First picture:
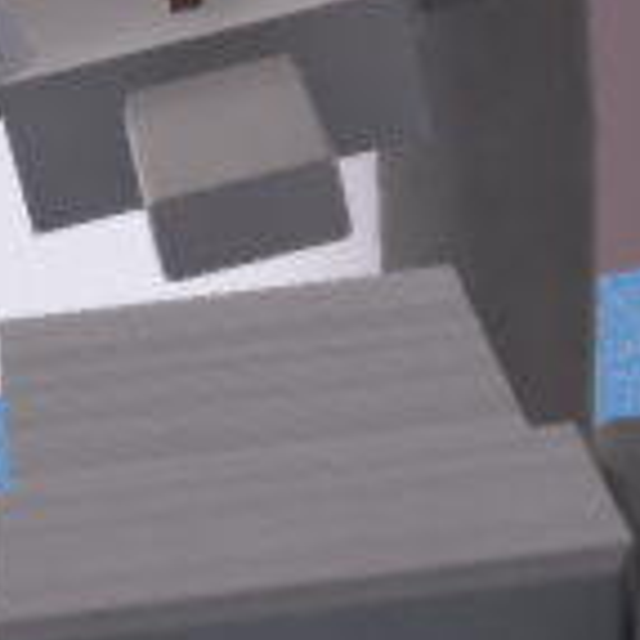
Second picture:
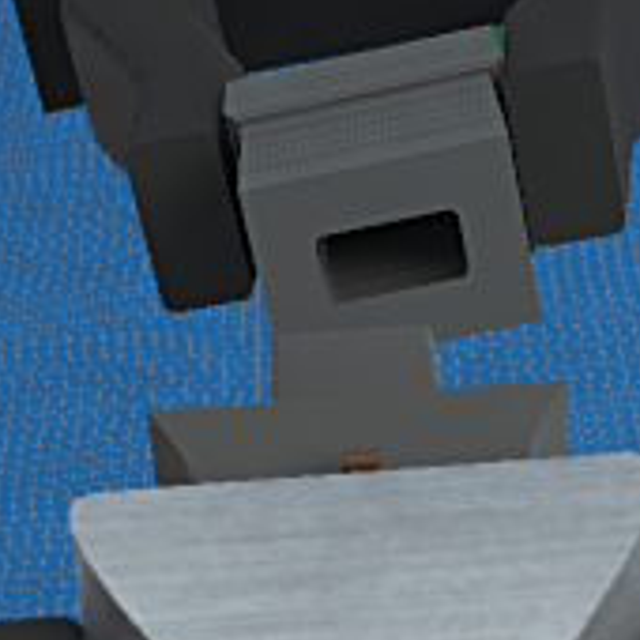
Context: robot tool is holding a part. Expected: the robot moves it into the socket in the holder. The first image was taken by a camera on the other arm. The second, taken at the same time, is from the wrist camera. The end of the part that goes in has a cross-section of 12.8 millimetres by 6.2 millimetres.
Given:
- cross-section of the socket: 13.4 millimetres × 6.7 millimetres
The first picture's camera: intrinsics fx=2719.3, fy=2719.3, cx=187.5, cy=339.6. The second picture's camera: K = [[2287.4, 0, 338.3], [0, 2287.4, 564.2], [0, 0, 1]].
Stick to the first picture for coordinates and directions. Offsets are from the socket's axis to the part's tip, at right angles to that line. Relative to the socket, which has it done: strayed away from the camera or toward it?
toward
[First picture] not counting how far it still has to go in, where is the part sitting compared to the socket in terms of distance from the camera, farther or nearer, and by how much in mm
nearer, 0.7 mm
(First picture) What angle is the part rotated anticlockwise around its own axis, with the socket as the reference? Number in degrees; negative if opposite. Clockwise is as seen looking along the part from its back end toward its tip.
-8
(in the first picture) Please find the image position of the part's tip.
(250, 220)
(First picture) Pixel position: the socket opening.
(237, 442)
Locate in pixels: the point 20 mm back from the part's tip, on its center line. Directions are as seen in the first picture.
(217, 116)
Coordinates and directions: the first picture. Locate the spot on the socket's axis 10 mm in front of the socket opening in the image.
(218, 366)
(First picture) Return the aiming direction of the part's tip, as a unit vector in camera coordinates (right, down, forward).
[0.10, 0.41, -0.91]
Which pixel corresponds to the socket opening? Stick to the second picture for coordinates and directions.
(392, 257)
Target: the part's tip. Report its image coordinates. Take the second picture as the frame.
(353, 364)
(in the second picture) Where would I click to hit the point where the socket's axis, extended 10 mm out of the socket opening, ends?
(397, 294)
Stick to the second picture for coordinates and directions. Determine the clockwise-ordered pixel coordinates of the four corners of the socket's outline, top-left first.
(313, 237), (457, 207), (471, 276), (328, 306)
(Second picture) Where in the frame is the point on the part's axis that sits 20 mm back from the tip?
(361, 465)
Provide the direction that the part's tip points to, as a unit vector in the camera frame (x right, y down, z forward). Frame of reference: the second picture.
[-0.02, -0.44, 0.90]
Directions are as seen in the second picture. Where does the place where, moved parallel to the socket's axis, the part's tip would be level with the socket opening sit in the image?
(345, 252)
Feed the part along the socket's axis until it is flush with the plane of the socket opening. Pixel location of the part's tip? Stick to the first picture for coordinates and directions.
(309, 410)
